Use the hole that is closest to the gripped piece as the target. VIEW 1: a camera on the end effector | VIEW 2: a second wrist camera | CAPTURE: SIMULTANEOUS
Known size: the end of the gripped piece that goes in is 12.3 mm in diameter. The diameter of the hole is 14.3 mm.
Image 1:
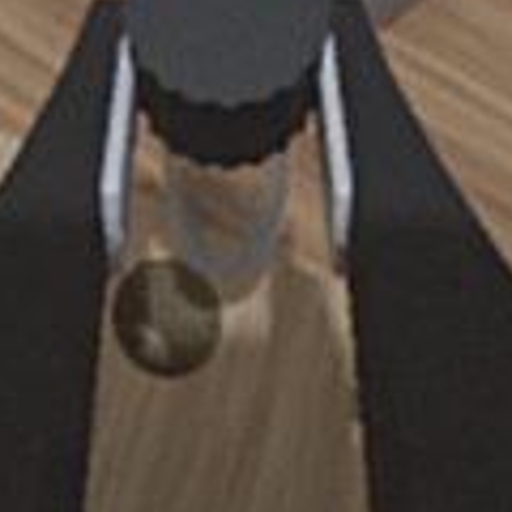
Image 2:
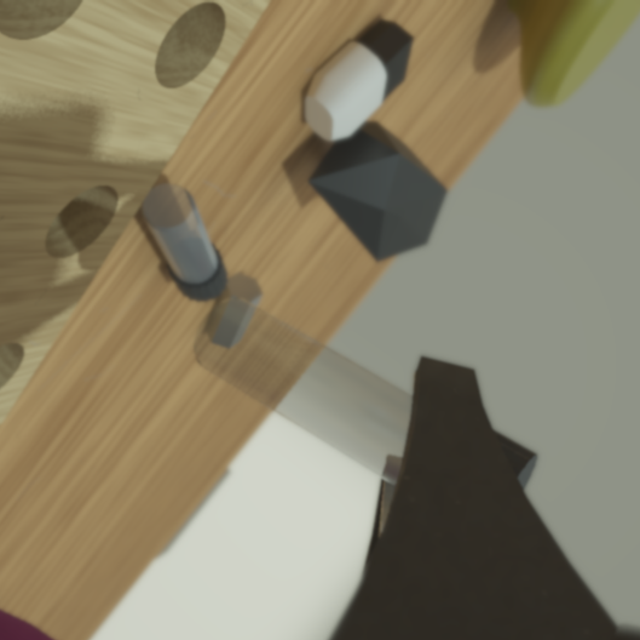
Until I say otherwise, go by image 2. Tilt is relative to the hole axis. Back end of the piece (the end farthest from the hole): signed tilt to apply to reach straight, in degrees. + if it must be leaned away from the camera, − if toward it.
16.1°
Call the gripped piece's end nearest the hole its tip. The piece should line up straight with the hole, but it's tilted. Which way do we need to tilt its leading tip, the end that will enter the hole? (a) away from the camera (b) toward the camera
b
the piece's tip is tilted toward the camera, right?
no
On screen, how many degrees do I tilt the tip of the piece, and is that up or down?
7.9°, up
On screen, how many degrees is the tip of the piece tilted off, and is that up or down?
7.9°, down
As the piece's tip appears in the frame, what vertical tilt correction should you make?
Tip tilted up
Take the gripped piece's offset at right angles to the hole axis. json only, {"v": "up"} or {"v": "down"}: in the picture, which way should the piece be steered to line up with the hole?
{"v": "down"}
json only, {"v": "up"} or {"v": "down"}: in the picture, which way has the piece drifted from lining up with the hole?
{"v": "up"}
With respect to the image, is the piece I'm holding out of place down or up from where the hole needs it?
up
